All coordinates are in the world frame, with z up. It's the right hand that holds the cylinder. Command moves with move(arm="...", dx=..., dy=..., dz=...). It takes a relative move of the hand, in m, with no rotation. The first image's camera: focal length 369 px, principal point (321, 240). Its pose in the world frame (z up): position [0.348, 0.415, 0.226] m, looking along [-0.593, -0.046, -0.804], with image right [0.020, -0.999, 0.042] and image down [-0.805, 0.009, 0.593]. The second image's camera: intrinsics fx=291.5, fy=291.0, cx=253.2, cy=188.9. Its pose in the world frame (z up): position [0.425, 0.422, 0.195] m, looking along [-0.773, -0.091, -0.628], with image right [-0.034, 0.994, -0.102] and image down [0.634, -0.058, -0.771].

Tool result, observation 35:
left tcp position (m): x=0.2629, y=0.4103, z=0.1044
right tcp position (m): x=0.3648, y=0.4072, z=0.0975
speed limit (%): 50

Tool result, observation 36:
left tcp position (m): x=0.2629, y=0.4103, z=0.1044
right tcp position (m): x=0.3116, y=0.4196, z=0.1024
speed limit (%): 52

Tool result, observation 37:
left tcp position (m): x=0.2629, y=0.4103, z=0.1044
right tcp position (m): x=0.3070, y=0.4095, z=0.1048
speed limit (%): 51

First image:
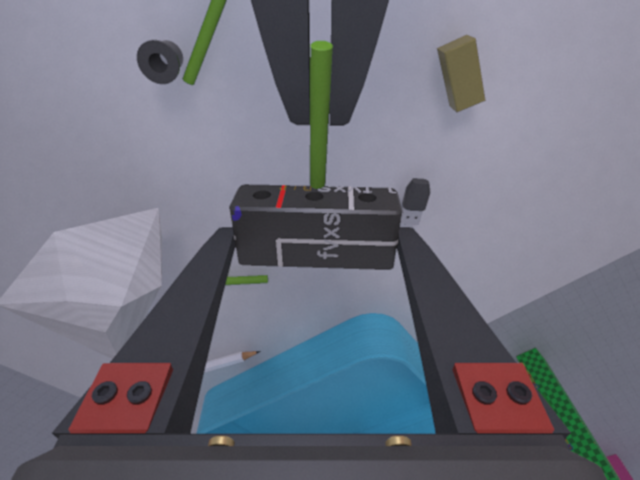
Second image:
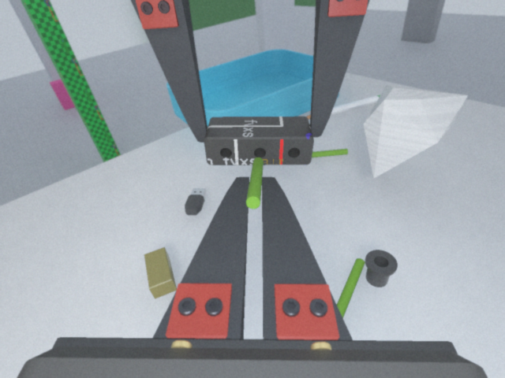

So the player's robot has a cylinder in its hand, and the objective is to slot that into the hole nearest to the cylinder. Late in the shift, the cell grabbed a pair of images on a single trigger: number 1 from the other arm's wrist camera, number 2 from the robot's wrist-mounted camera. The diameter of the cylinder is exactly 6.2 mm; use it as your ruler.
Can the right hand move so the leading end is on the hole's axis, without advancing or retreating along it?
move(arm="right", dx=0.0000, dy=0.0014, dz=0.0044)
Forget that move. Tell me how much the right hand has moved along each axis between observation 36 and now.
x=-0.0046, y=-0.0101, z=0.0024
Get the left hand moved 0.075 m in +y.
move(arm="left", dx=0.0000, dy=0.0750, dz=0.0000)
